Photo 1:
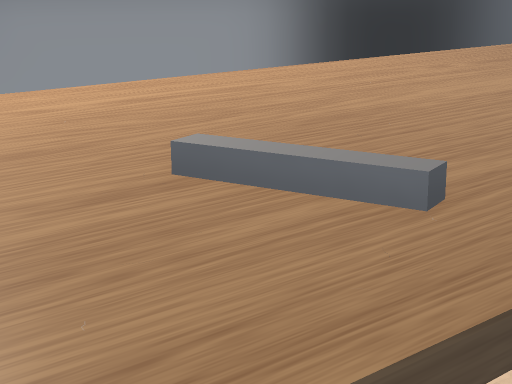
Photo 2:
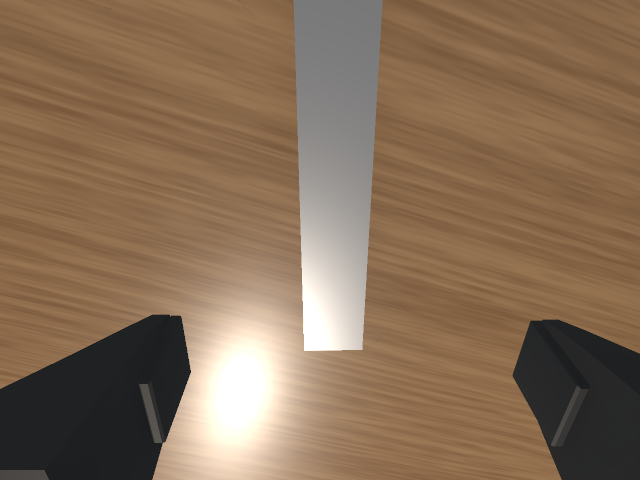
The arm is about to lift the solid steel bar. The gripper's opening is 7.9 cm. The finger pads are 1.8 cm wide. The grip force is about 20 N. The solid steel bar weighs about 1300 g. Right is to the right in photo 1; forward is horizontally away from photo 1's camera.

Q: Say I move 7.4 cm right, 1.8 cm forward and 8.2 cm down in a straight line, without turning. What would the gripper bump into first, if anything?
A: Nothing
